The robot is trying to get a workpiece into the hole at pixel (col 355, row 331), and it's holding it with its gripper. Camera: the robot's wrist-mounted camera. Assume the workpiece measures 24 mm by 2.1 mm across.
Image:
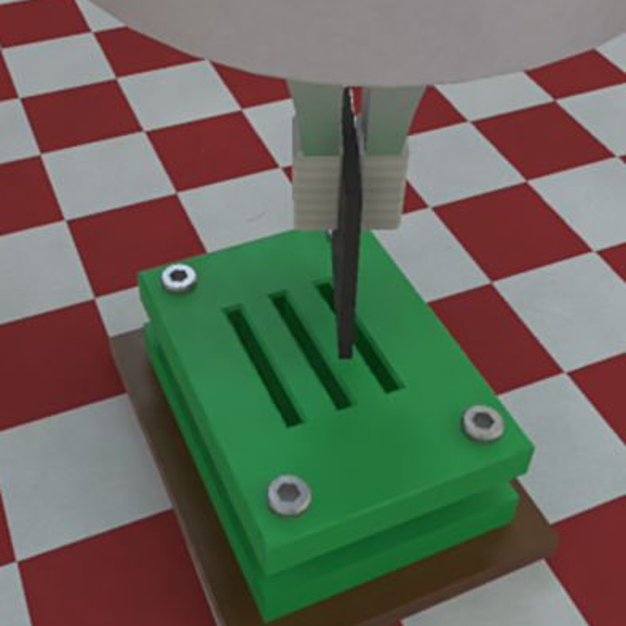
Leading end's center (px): [340, 301]

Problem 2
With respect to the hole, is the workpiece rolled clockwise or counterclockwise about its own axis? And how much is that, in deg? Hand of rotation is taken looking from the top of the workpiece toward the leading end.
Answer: Clockwise, 23°

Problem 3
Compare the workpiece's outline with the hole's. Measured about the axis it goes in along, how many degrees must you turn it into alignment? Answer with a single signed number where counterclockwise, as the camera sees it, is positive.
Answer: +23 degrees
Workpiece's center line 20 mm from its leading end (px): [345, 204]

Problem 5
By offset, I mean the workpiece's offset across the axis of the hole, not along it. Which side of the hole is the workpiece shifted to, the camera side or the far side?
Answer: The far side, 3.5 mm.

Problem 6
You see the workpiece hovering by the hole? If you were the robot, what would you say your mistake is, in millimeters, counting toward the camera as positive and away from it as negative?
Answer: -3.5 mm
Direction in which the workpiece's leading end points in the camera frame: [0.02, 0.74, 0.67]

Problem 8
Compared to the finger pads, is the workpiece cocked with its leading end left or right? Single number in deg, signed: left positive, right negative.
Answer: 0
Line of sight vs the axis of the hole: 42°
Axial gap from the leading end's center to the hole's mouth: 3.0 mm
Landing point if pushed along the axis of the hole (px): [339, 314]

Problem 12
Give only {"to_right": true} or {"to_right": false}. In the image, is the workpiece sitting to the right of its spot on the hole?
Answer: {"to_right": false}

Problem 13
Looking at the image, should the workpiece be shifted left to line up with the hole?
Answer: No
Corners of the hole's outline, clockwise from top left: [315, 283], [329, 279], [400, 386], [386, 391]

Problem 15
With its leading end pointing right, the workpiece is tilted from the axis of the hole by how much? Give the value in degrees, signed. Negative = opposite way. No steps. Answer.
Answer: 1

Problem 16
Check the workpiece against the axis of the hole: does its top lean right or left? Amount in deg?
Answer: Left, 1°
